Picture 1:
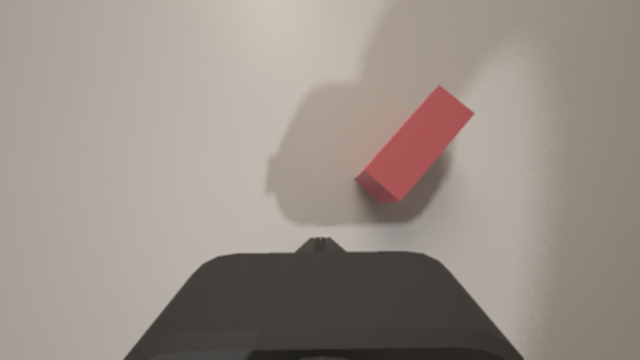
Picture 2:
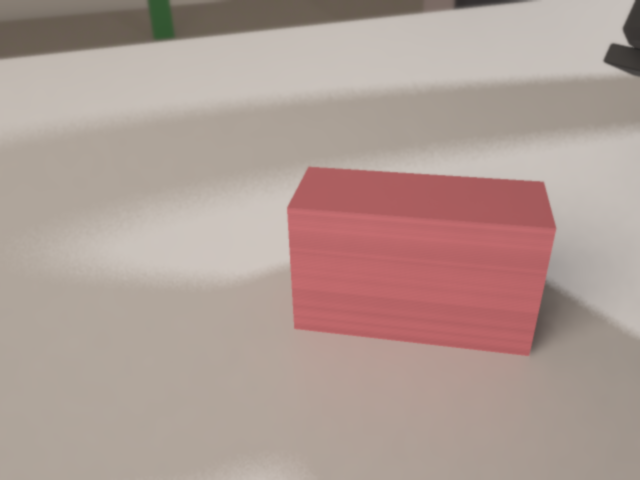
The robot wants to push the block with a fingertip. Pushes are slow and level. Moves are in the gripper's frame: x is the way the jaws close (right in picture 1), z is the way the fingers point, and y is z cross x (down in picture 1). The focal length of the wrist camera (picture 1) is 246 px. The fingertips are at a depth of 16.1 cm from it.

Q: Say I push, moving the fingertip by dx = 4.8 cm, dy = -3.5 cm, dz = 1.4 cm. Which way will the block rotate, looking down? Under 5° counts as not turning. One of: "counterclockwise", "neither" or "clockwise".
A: counterclockwise
